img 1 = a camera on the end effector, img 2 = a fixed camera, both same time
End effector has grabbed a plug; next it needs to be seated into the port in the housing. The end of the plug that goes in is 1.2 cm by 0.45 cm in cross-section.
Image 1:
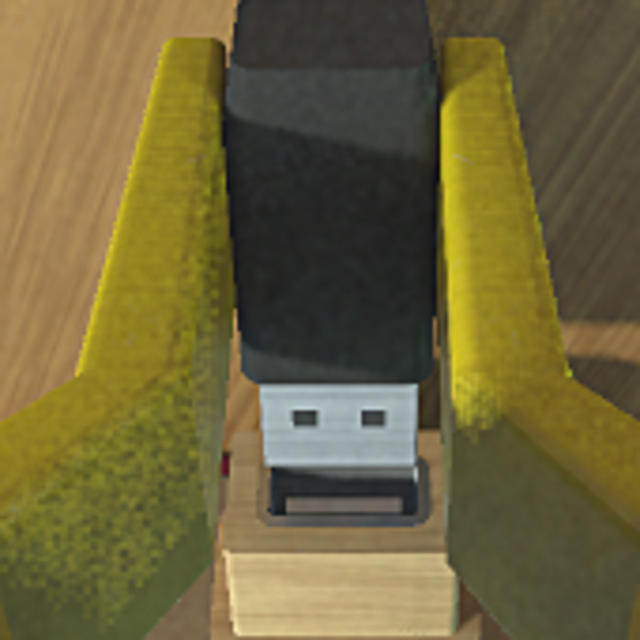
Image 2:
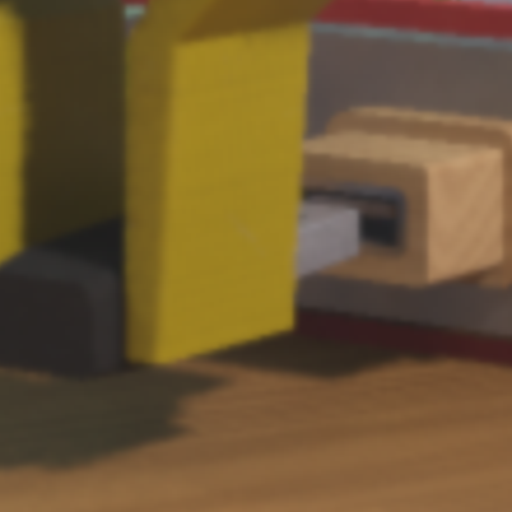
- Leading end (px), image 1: (341, 444)
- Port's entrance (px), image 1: (343, 490)
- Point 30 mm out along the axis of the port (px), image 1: (337, 243)
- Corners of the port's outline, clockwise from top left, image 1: (270, 465), (417, 465), (418, 515), (267, 515)
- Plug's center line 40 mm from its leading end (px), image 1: (330, 38)
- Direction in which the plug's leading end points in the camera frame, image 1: [0.00, 0.80, 0.60]
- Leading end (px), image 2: (307, 225)
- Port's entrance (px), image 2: (345, 216)
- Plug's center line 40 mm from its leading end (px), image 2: (41, 323)
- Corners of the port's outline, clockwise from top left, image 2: (293, 185), (398, 198), (398, 248), (292, 234)
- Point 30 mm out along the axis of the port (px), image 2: (154, 262)
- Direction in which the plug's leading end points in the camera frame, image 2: [0.54, -0.21, 0.81]
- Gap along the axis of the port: 6.5 mm
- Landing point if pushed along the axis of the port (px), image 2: (346, 216)
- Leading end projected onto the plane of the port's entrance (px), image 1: (342, 491)
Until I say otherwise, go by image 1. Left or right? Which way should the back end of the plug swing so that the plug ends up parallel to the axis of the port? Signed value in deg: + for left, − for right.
0
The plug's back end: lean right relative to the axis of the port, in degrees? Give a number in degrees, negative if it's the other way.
0
